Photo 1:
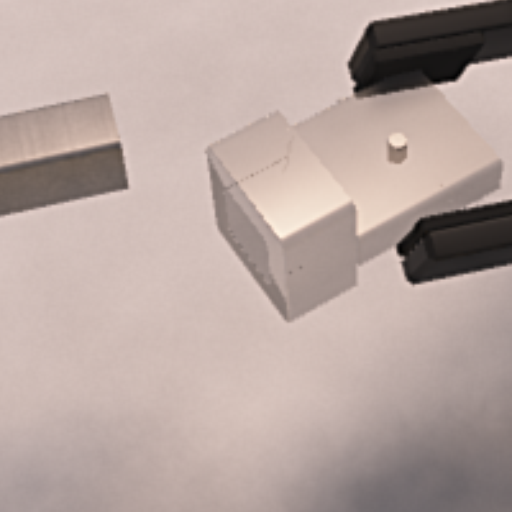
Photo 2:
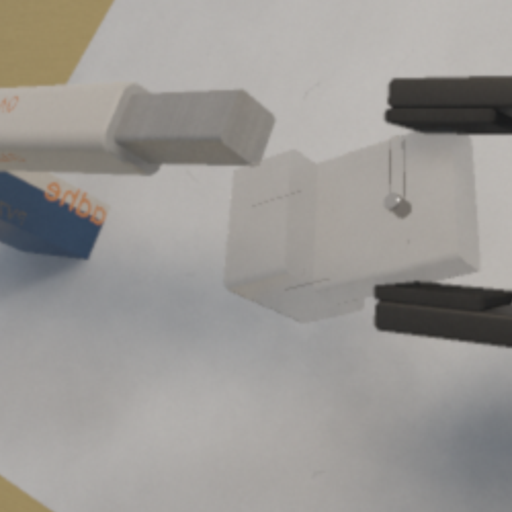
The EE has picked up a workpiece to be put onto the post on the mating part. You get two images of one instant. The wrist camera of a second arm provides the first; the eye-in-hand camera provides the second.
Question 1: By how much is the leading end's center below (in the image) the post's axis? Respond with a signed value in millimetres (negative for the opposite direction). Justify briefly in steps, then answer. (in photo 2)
Leading end at [270, 248], post at [249, 128]
Gap along the axis ≈ 15.4 mm
Pushed straight on, it lands at [207, 242]
Its miss has a component of 115.2 px down in the image
Scale that way ≈ 5.26 px/mm
Offset = 115.2 / 5.26 = 21.9 mm
So: 21.9
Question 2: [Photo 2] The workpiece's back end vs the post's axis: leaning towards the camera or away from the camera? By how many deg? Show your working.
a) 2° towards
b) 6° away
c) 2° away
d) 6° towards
If it were straight, the workpiece would be seen about 48° from end-on
It's seen about 54° from end-on
Its back end leans 54 - 48 = 6° away from the camera, so its leading end points towards the camera
So: b
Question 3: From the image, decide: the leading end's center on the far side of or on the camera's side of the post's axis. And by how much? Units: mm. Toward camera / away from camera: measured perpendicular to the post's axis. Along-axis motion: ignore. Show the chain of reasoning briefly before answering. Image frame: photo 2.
Photo 2: leading end at [270, 248], post at [249, 128]
Photo 1: leading end at [247, 237], post at [118, 141]
Let g be the gap along the axis, d the offset away from photo 2's camera, and s the offset downward in photo 2
s ≈ 21.9 mm
In photo 2 it looks 3.0 mm out along the axis: 0.73 g + 0.68 d - 0.06 s = 3.0
In photo 1 it looks 15.9 mm out along the axis: 1.0 g - 0.03 d + 0.01 s = 15.9
Solving: g = 15.4 mm, d = -10.2 mm
So: camera's side, 10.2 mm
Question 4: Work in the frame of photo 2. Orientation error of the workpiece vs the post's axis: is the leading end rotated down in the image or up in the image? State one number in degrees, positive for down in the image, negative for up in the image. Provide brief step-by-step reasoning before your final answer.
Leading end at [270, 248]
30 mm back along its center line: [419, 206]
If it were straight, that would be at [416, 261]
The difference has a component of 54.4 px up in the image
At about 6.33 px/mm, that's 54.4 / 6.33 = 8.6 mm
Its back end leans asin(8.6 / 30) = 17° that way, so its leading end points down in the image
So: 17
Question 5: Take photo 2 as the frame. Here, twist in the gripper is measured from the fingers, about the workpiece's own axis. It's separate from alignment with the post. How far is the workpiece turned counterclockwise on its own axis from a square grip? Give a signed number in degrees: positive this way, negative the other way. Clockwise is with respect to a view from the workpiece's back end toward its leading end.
-21
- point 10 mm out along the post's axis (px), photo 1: [179, 128]
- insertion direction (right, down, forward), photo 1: [-0.97, 0.22, -0.09]
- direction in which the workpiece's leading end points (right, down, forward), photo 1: [-0.86, 0.47, -0.21]
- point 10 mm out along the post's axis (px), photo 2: [288, 128]
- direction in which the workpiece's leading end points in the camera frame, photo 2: [-0.88, 0.24, 0.41]
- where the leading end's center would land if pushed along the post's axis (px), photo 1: [148, 259]
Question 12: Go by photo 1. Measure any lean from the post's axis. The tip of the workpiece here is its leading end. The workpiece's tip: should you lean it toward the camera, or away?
away
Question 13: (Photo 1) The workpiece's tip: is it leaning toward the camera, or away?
toward
